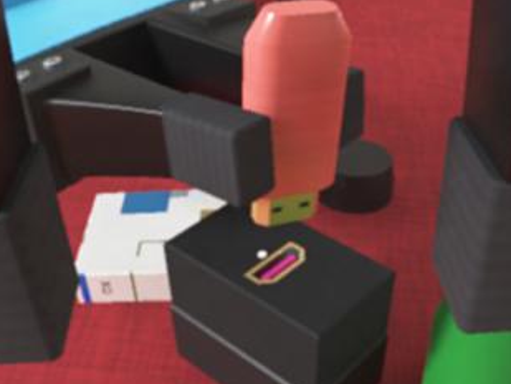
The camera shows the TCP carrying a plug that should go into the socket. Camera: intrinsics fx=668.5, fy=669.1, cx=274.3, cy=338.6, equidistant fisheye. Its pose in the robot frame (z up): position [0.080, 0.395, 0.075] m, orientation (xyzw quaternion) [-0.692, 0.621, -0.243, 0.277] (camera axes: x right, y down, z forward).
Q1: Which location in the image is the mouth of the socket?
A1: (278, 264)

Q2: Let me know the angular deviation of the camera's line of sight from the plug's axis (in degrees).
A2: 51°

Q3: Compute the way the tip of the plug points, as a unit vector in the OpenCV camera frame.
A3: [-0.05, 0.65, 0.76]

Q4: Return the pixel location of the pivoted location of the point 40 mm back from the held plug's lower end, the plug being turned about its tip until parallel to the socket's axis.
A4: (286, 42)

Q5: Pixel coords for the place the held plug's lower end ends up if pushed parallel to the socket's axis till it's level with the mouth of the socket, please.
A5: (285, 276)

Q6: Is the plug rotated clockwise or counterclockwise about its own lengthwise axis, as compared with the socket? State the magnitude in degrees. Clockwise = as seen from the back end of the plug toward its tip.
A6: clockwise, 27°

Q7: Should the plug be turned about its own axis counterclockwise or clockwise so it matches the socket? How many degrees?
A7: counterclockwise, 27°

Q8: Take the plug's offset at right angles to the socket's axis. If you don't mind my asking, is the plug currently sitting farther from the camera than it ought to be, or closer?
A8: closer

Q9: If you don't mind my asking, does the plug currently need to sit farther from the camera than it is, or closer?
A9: farther

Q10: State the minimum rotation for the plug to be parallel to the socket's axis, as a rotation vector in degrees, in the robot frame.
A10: [-3, 2, 0]

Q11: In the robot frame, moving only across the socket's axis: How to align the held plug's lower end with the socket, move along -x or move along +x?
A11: +x

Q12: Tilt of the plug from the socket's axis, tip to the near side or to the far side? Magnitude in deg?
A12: far side, 3°

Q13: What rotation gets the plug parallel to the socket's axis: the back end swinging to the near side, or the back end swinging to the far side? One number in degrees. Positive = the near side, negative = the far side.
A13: -3

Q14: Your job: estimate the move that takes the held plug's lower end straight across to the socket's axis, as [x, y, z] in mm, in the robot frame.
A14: [4.3, 2.0, 0.0]

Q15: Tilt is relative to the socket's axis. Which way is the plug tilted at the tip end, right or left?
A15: Left

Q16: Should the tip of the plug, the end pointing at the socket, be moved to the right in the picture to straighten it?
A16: Yes

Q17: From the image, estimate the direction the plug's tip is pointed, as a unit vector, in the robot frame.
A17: [0.04, 0.06, -1.00]
